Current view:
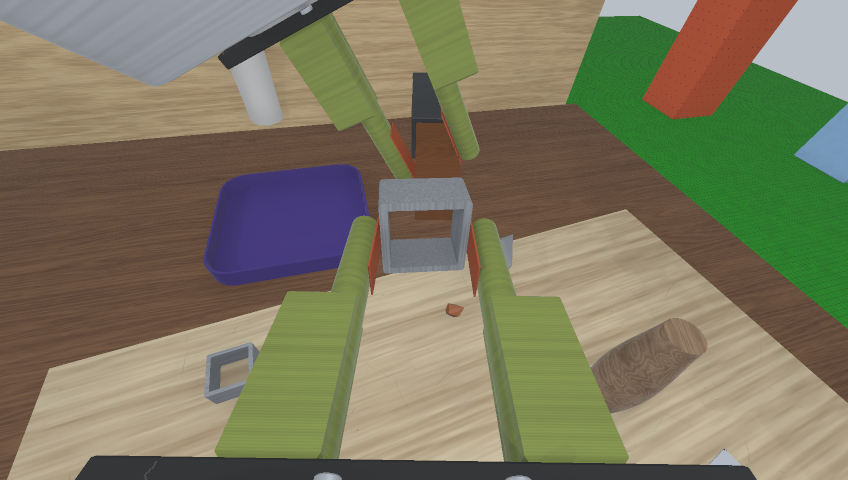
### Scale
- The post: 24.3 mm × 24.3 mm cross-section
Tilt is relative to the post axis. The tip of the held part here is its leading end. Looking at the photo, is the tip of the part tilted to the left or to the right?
To the left.
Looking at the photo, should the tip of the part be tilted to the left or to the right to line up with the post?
To the right.
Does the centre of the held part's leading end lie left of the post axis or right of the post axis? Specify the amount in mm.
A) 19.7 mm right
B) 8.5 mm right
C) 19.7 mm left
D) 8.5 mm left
D
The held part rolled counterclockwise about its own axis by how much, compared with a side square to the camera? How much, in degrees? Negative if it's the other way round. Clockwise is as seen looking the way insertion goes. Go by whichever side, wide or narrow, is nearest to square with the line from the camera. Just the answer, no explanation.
-8
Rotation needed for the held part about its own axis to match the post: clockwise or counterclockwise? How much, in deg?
1° counterclockwise
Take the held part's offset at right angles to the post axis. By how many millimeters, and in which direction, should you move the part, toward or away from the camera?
9.5 mm away from the camera
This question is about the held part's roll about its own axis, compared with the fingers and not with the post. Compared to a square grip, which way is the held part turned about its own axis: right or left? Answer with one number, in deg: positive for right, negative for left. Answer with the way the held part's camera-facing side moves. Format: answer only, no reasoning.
0
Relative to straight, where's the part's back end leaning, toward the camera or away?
It's leaning toward the camera.
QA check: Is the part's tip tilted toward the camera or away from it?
The tip is tilted 10° away from the camera.
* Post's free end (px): (437, 204)
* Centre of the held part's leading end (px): (421, 213)
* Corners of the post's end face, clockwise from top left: (415, 185), (462, 186), (457, 220), (414, 219)
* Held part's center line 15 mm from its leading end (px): (424, 232)
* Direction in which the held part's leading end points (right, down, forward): [-0.09, -0.62, 0.78]
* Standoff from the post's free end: 16.8 mm
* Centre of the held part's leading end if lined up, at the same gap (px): (438, 226)
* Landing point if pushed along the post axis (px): (421, 190)
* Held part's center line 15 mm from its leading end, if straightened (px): (421, 236)
